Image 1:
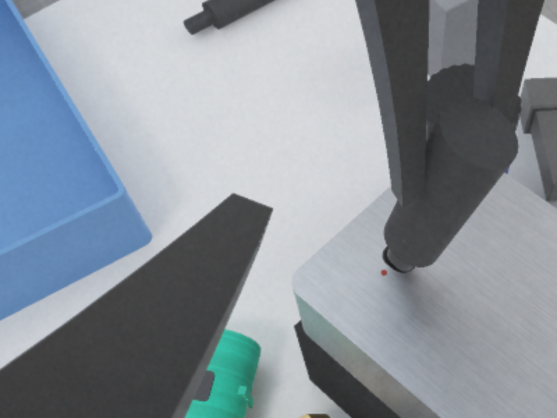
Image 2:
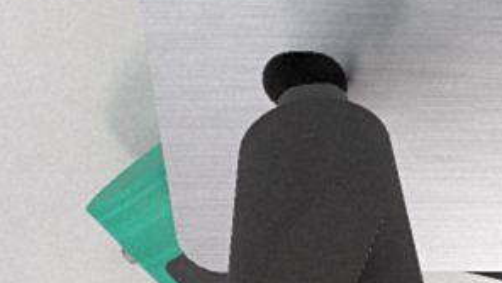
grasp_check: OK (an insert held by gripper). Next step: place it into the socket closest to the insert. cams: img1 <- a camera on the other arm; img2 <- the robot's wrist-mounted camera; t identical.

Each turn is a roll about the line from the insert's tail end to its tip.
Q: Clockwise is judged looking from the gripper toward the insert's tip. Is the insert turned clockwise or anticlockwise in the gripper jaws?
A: Anticlockwise
